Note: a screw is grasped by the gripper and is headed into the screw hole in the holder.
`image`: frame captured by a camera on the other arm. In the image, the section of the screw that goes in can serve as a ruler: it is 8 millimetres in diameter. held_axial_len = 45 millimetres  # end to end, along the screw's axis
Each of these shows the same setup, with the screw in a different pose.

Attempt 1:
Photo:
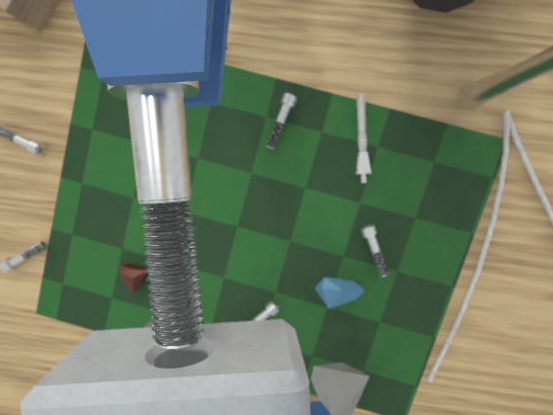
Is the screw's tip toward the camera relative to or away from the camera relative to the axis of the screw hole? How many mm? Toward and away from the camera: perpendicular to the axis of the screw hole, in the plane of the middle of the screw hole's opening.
0.0 mm

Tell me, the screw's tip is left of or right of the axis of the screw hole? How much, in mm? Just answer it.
0.0 mm

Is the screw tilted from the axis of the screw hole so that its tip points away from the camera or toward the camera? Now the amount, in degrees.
0°

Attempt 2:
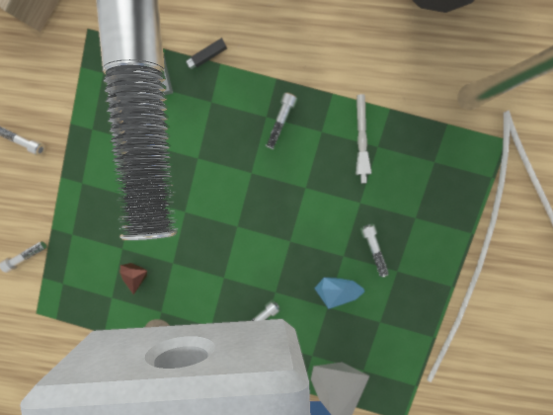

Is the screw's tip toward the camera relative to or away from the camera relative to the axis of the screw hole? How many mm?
3.5 mm toward

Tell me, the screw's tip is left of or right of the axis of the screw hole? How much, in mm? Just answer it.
2.7 mm left

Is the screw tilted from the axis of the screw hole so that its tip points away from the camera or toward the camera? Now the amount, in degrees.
2° toward

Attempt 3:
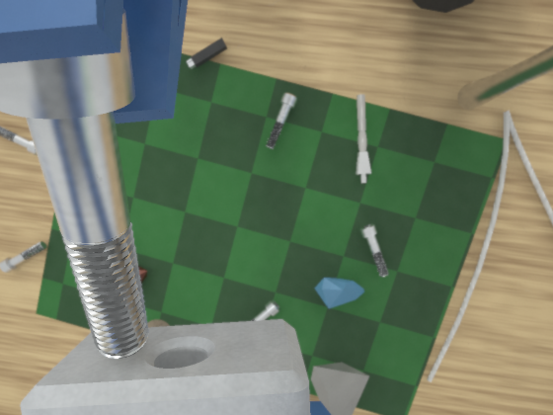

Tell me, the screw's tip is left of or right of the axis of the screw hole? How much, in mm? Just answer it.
8.3 mm left

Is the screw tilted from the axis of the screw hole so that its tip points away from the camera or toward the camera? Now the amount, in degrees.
30° away

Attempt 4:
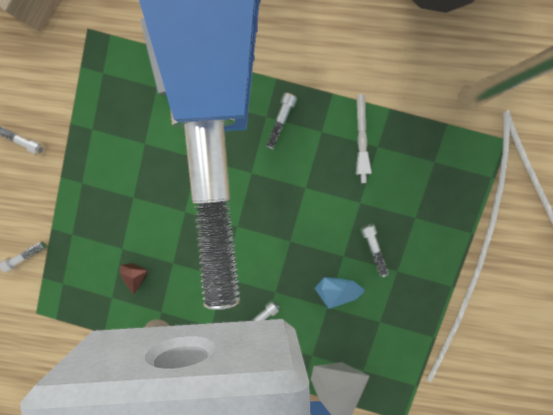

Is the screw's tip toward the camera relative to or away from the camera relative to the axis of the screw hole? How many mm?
19.7 mm away

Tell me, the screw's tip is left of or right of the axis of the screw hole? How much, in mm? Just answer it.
8.1 mm right

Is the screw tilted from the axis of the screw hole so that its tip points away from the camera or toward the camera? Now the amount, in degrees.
1° toward

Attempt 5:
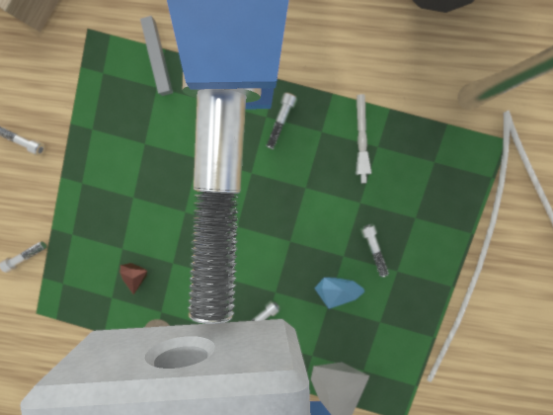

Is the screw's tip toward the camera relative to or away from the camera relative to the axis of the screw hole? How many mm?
5.9 mm away

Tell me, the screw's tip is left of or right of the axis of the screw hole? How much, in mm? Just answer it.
5.4 mm right

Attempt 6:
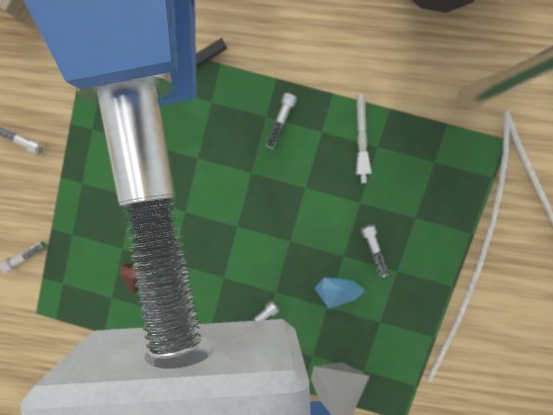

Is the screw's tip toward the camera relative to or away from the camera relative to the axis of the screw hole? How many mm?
3.4 mm toward

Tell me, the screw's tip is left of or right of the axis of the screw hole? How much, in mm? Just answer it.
0.7 mm left

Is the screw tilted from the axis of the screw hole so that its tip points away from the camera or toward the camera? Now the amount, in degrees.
5° toward

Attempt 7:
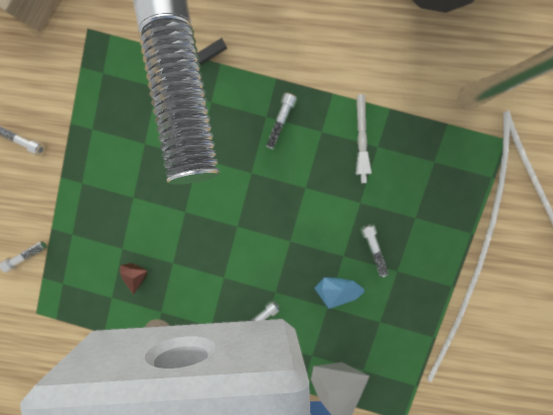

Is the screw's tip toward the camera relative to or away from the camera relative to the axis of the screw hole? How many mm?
1.1 mm toward

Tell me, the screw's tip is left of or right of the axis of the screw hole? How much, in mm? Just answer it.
4.3 mm right

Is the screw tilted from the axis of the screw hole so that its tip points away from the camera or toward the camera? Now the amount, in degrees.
10° toward

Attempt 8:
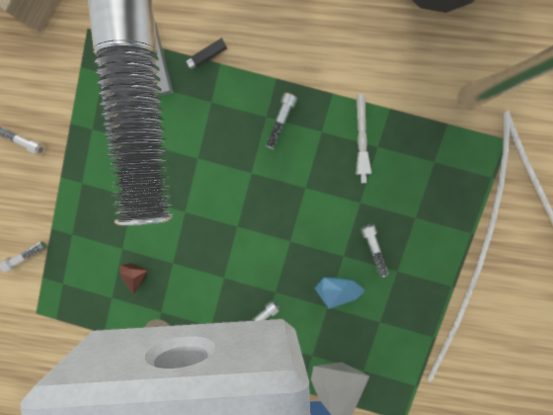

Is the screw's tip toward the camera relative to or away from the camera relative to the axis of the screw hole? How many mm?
3.3 mm toward

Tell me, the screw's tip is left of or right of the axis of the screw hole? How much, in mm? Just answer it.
3.2 mm left

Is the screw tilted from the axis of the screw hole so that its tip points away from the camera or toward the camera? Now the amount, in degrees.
0°
